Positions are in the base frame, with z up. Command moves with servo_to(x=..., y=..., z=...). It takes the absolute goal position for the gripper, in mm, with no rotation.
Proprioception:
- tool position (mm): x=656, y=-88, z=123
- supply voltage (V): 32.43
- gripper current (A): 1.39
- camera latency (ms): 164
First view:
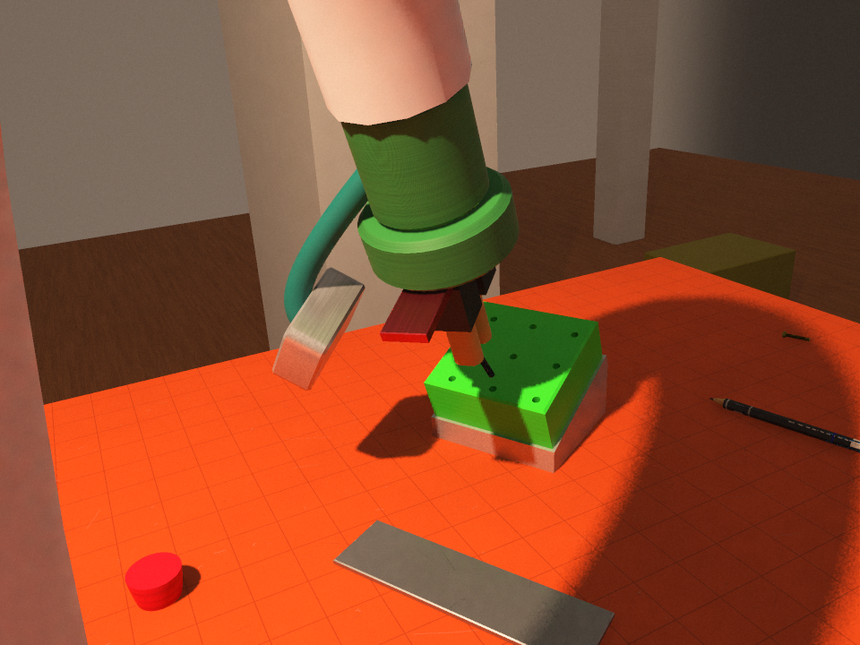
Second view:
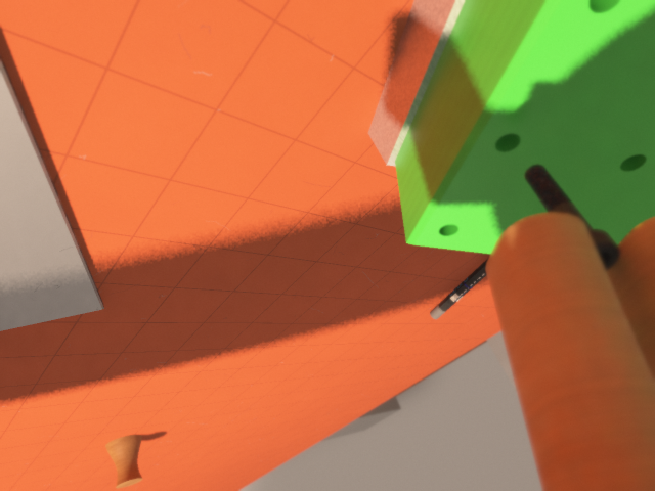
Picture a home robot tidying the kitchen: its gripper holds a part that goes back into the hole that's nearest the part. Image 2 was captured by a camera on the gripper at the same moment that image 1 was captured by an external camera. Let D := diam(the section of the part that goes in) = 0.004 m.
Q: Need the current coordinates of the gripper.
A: x=656, y=-88, z=123

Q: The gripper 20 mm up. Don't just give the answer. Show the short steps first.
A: Now at x=656, y=-88, z=123
Move by x=0, y=0, z=20
x: 656 + 0 = 656
y: -88 + 0 = -88
z: 123 + 20 = 143
Answer: servo_to(x=656, y=-88, z=143)
